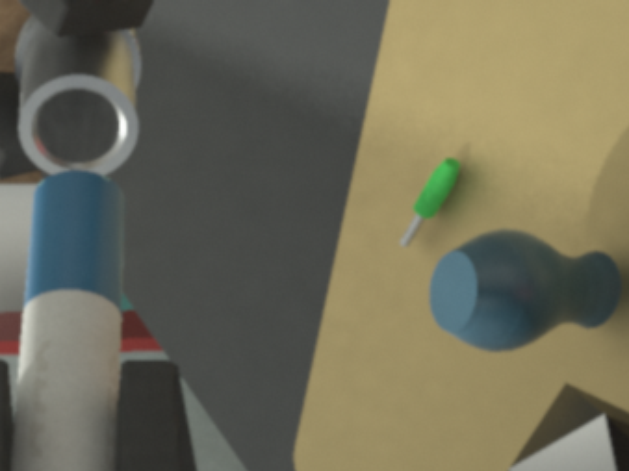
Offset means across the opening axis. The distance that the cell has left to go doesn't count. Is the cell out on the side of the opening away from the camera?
No
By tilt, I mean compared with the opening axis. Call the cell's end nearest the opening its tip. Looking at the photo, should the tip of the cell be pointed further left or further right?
It should be pointed further left.
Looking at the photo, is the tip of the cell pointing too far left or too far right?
It's pointing too far right.
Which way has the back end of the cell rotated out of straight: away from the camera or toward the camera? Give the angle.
Away from the camera, 14°
